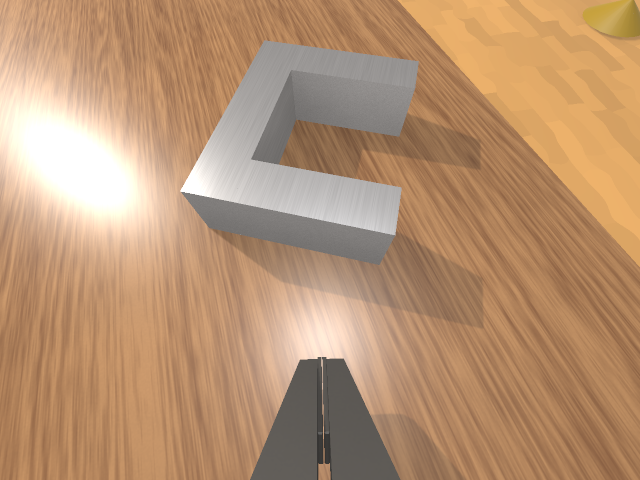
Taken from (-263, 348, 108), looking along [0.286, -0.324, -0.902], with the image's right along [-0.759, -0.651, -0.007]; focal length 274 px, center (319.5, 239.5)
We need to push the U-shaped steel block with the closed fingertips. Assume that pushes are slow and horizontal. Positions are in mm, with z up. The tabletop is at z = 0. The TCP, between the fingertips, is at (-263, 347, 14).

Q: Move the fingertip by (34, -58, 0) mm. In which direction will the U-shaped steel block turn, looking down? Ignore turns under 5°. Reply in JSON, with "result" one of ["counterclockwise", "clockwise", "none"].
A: {"result": "counterclockwise"}

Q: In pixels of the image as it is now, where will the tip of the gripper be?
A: (351, 193)

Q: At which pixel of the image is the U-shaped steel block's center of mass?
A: (300, 139)
